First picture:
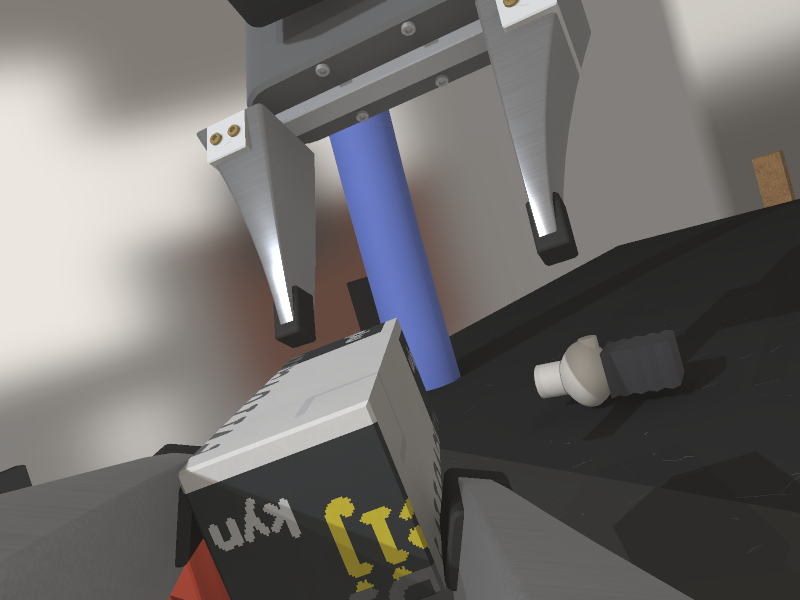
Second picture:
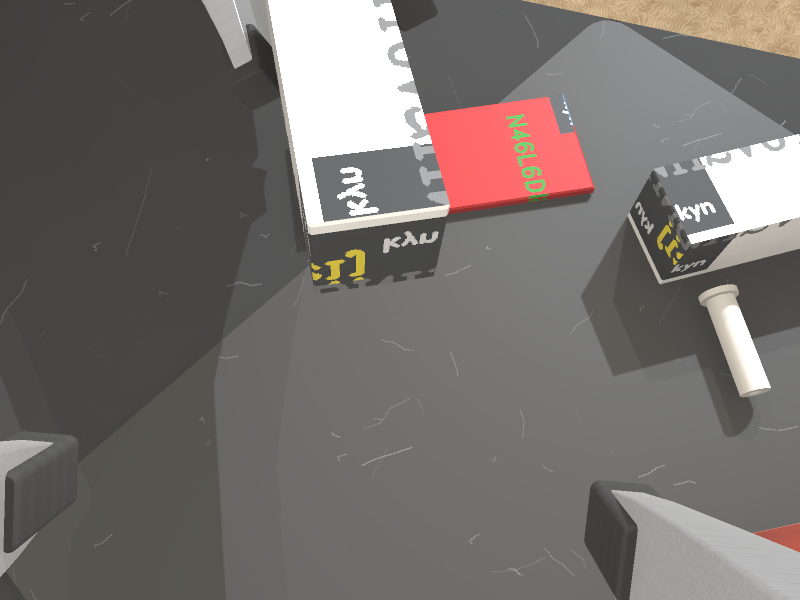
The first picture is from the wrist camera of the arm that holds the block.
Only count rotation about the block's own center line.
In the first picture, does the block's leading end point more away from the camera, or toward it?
Away

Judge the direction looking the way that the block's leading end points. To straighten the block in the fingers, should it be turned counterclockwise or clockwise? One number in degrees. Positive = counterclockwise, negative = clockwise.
-26

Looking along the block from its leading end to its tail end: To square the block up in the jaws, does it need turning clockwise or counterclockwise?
Counterclockwise

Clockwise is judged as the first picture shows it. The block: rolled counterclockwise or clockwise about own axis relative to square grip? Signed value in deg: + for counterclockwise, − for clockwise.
26
